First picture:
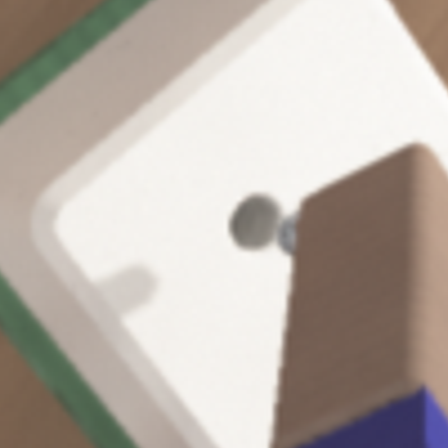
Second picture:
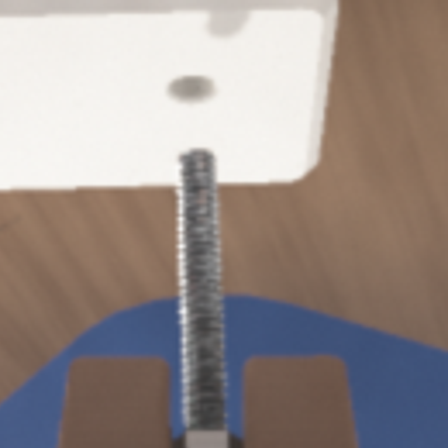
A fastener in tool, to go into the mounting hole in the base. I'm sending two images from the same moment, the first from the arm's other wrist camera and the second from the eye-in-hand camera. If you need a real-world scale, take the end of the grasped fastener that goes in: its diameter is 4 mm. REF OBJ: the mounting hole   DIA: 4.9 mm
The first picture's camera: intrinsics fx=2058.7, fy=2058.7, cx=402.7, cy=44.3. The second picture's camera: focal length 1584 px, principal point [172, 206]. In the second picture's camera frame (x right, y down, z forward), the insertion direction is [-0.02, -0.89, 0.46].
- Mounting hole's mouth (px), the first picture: [256, 224]
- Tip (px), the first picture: [296, 233]
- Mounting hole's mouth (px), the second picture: [192, 90]
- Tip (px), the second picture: [196, 156]
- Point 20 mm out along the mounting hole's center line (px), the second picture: [198, 268]
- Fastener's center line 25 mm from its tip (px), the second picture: [204, 392]
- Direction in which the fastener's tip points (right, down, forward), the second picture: [-0.02, -0.89, 0.46]
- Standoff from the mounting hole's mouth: 7.6 mm
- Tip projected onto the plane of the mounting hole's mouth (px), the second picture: [194, 90]
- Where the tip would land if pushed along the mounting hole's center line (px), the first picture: [256, 221]
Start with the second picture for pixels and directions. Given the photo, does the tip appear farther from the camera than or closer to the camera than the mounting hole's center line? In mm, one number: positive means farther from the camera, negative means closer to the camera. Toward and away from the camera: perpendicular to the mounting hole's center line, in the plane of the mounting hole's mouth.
0.2
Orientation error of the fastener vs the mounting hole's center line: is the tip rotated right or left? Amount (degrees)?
0°
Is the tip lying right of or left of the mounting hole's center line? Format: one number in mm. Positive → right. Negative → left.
0.2
